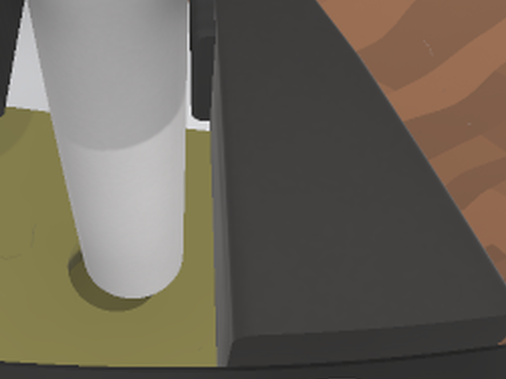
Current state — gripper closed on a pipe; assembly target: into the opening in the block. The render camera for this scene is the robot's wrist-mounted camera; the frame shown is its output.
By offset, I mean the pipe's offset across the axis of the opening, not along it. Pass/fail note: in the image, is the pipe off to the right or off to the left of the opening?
Off to the right
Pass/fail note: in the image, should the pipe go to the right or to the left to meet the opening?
To the left
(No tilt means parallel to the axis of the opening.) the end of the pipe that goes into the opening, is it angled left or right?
right
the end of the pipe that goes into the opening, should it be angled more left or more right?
left
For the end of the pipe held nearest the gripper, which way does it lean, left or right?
left
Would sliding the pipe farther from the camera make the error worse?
No
